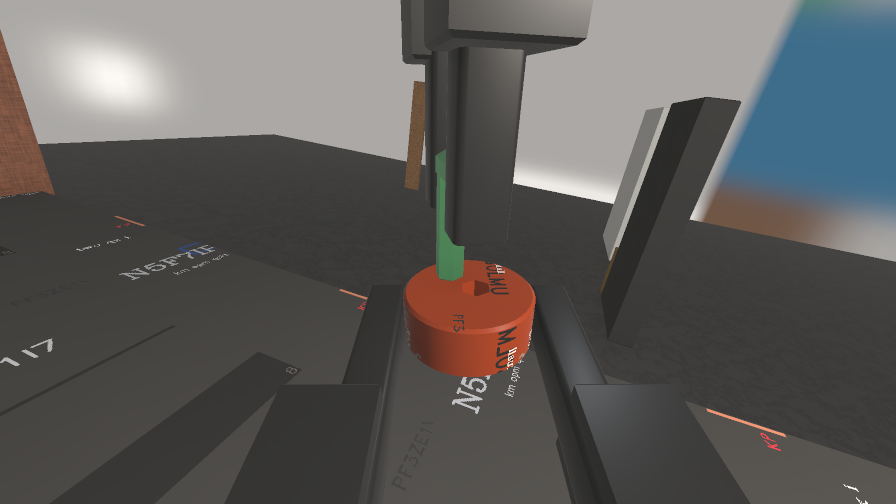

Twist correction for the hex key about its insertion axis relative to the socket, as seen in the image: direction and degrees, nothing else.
clockwise 13.2°
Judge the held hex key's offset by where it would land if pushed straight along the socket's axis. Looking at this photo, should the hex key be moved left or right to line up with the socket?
It should be moved right.
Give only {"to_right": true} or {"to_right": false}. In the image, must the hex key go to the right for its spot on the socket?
{"to_right": true}
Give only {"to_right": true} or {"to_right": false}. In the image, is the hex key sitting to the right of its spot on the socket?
{"to_right": false}
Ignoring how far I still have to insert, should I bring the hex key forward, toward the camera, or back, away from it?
I should bring it forward.
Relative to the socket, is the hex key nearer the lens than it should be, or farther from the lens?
Farther
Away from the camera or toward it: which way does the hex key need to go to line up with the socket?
toward
